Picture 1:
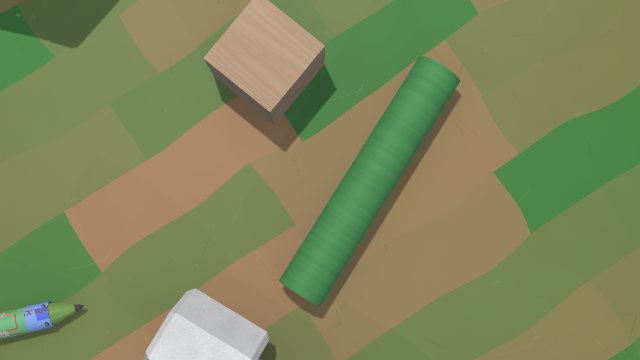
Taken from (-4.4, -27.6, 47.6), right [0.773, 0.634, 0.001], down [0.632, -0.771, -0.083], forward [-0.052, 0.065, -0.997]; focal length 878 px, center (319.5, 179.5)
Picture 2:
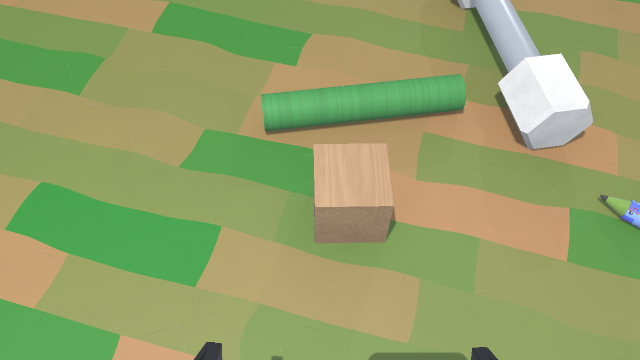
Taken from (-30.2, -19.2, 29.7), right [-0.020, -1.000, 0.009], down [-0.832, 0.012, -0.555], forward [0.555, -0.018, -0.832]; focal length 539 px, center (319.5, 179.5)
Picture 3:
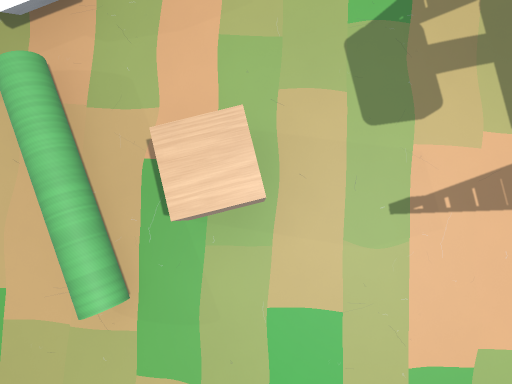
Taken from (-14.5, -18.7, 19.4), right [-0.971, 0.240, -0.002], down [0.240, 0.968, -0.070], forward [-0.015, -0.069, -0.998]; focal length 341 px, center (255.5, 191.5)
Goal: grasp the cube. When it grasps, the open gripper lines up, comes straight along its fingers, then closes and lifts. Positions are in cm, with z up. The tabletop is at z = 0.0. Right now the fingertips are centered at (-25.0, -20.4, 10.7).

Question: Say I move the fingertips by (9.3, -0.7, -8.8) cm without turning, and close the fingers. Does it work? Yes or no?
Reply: No

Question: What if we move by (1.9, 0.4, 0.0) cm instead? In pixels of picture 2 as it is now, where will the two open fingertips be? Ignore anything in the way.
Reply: (216, 305) and (451, 309)
